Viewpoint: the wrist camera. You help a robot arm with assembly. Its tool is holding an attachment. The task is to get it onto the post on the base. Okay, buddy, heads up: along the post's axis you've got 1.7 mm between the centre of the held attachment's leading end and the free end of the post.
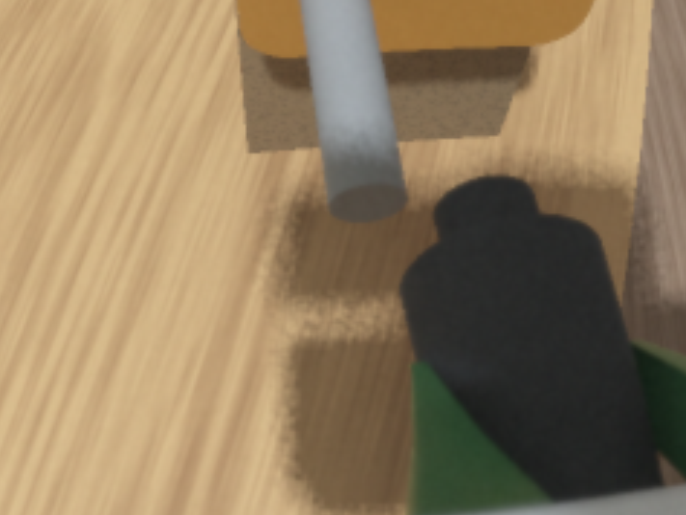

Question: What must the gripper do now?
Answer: Tilt the attachment's back end 2° left and 7° to the far side, pivoting on its leading end. Move the attachment 17.8 mm left and 4.5 mm to the near side. Then guide it straight on.
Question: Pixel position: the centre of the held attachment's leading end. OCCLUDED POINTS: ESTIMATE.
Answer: (483, 205)
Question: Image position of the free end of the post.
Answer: (368, 203)
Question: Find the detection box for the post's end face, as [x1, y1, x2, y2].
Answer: [328, 183, 407, 222]
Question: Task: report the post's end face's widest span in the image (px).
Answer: 80 px
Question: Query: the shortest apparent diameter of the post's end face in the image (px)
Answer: 37 px
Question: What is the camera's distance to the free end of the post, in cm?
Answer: 13.8 cm
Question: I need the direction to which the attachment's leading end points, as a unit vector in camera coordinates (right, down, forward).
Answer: [-0.11, -0.88, 0.47]
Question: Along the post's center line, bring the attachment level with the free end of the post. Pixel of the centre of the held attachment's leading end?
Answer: (481, 196)
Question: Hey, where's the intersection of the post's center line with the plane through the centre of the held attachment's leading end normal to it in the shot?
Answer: (369, 213)
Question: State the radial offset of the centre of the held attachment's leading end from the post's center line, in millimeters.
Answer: 18.4 mm
